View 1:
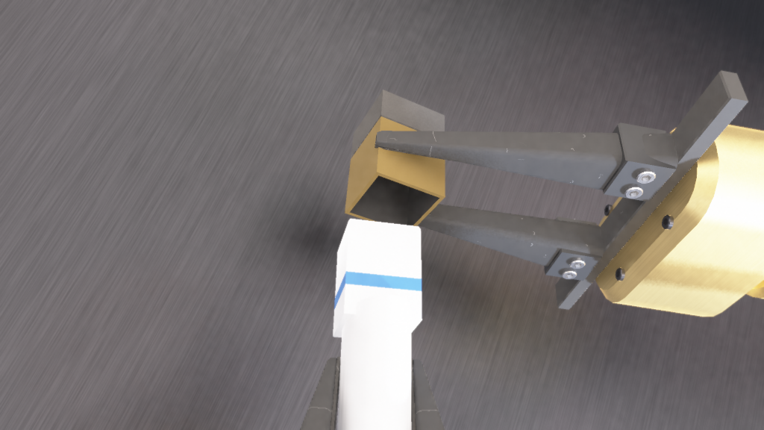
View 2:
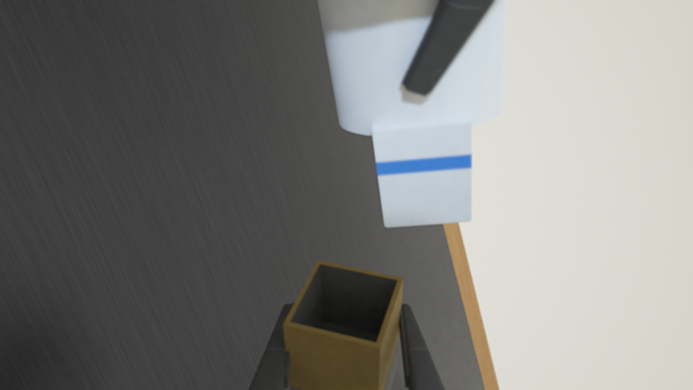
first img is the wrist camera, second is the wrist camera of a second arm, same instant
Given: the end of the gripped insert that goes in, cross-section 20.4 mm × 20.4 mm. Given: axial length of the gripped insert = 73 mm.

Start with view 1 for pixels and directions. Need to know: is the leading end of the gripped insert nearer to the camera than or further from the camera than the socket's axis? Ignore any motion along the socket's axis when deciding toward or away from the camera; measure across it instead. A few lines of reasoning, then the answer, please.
View 1: leading end at (377, 237), socket at (393, 205)
View 2: leading end at (425, 198), socket at (346, 300)
Let g be the gap along the axis, d the offset away from view 1's camera, and s the offset to the right in view 1
s ≈ -4.5 mm
In view 1 it looks 9.7 mm out along the axis: 0.79 g + 0.61 d + 0.01 s = 9.7
In view 2 it looks 20.2 mm across the axis (right is positive): -0.99 d + 0.12 s = 20.2
Solving: g = 28.5 mm, d = -20.9 mm
Answer: nearer

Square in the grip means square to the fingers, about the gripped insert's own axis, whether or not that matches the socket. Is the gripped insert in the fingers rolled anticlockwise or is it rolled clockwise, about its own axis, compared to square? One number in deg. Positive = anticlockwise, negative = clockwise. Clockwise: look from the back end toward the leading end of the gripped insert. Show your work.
Across its leading end, its midline runs from (344, 234) to (409, 241)
Square in the fingers, that would run from (344, 236) to (410, 238)
So it's rolled about 11° clockwise
Answer: -11

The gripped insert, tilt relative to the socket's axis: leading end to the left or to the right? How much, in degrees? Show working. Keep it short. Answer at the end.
Leading end at (377, 237)
50 mm back along its center line: (373, 414)
If it were straight, that would be at (365, 406)
The difference has a component of 7.8 px to the right
At about 4.02 px/mm, that's 7.8 / 4.02 = 1.9 mm
Its back end leans asin(1.9 / 50) = 2° that way, so its leading end points to the left
Answer: left, 2 deg

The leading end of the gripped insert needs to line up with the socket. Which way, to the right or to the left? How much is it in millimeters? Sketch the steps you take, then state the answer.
Leading end at (377, 237), socket at (393, 205)
Gap along the axis ≈ 28.3 mm
Pushed straight in, it lands at (382, 164)
Its miss has a component of 13.4 px to the left
Scale that way ≈ 3.0 px/mm
Offset = 13.4 / 3.0 = 4.5 mm
Answer: right, 4.5 mm

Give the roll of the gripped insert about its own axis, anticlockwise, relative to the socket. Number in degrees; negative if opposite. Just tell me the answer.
14

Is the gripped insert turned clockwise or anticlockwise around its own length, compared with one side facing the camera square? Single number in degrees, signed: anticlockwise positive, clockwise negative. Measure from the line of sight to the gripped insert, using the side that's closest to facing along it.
-11

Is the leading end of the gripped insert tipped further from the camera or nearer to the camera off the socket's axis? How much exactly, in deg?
nearer, 8 deg

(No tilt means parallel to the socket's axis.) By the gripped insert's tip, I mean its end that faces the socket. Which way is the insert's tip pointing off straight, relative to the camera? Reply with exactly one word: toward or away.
toward
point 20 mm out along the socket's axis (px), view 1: (391, 253)
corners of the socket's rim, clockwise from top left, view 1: (378, 175), (439, 197), (407, 231), (349, 212)
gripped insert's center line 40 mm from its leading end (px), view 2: (415, 48)
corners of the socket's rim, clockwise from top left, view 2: (320, 263), (397, 280), (376, 342), (289, 321)
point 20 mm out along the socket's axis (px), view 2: (345, 243)
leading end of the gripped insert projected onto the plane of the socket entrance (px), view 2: (418, 281)
